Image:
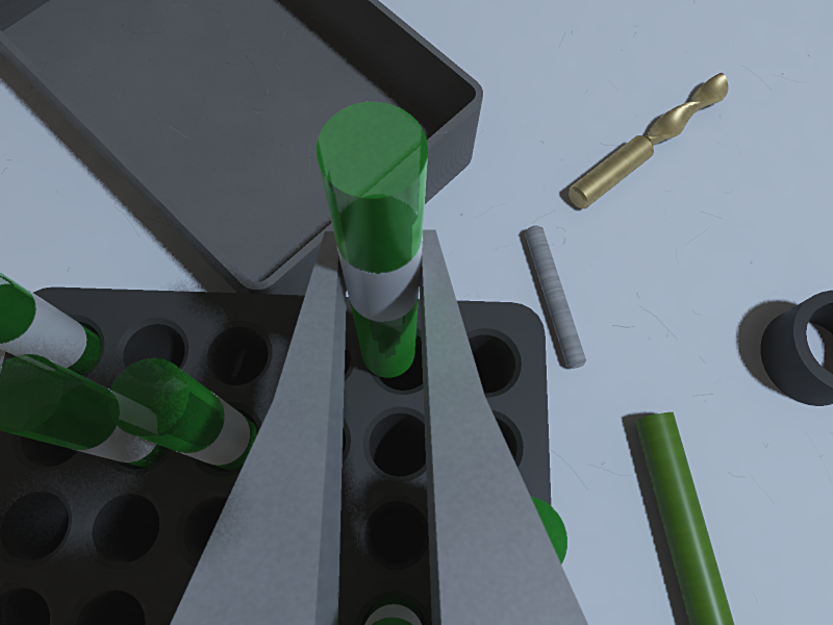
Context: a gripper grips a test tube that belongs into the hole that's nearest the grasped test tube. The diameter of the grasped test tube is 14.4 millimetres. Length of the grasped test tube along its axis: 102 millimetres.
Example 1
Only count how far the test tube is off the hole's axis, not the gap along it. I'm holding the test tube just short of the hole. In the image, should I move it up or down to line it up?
down

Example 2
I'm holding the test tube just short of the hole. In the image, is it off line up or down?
up

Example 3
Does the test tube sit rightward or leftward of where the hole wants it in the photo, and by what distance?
Leftward, 4.1 mm
